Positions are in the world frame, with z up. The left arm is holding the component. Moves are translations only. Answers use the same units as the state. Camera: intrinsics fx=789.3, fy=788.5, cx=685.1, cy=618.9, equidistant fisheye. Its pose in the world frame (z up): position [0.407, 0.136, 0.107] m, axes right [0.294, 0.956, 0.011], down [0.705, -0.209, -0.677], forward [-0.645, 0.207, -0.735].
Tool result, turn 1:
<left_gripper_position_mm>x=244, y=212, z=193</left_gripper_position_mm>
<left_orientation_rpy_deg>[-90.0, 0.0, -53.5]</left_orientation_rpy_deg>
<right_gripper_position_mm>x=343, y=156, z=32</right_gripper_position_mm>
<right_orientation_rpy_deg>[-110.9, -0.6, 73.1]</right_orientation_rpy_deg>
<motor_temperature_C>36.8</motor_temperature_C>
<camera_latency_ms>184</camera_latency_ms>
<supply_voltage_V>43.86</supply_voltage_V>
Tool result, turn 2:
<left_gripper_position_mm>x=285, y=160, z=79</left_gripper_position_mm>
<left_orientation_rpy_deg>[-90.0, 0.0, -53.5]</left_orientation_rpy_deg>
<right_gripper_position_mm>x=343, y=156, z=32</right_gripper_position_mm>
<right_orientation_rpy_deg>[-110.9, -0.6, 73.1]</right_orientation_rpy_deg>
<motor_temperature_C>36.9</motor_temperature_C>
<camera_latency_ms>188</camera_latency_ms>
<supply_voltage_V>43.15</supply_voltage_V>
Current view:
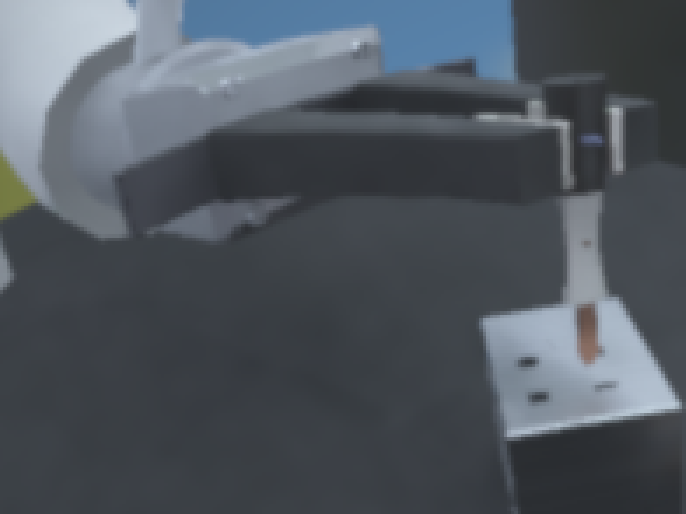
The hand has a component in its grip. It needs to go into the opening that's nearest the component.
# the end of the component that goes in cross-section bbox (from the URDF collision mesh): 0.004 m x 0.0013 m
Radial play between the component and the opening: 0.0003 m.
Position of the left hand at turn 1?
x=244, y=212, z=193
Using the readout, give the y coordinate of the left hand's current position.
160 mm
